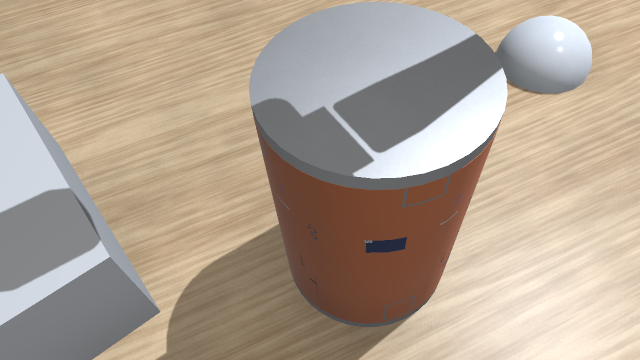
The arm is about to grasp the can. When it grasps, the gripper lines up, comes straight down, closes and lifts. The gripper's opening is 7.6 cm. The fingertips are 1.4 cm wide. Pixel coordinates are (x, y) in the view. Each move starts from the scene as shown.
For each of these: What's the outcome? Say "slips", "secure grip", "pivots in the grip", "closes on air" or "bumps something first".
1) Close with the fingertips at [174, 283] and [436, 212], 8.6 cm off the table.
bumps something first
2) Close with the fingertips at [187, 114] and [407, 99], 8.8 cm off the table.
bumps something first
